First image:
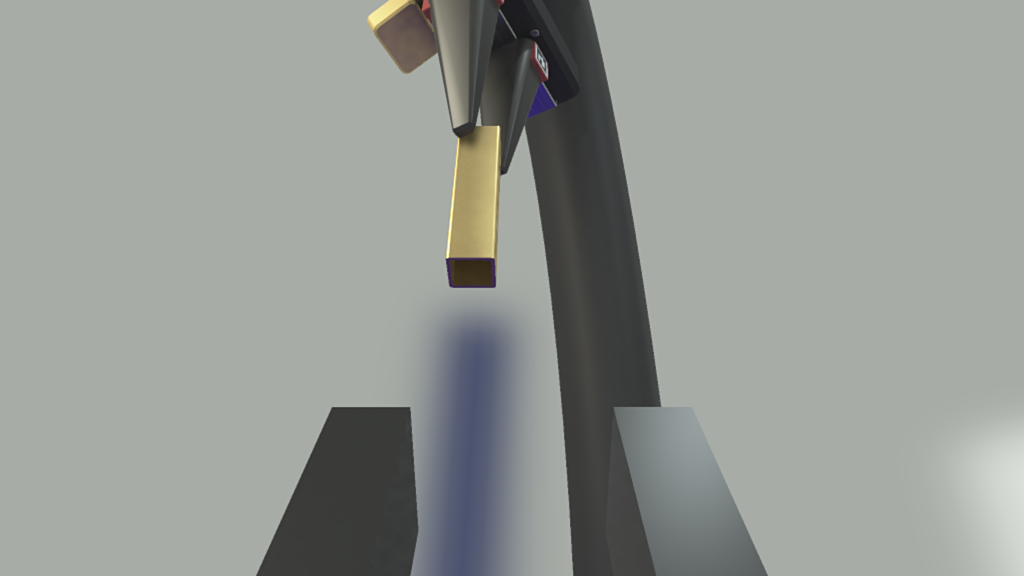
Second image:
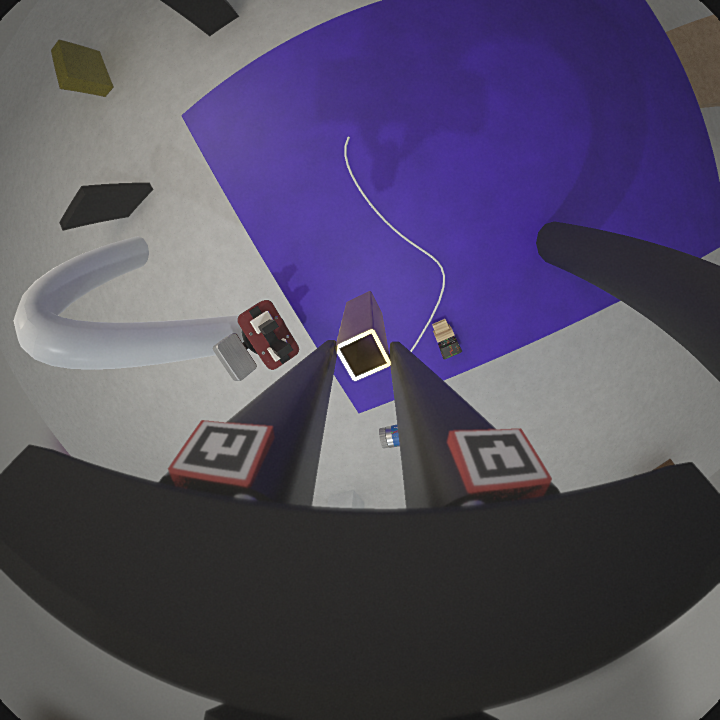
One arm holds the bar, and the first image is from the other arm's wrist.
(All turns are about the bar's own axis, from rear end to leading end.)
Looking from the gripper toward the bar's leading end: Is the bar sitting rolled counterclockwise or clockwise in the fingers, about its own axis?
Counterclockwise
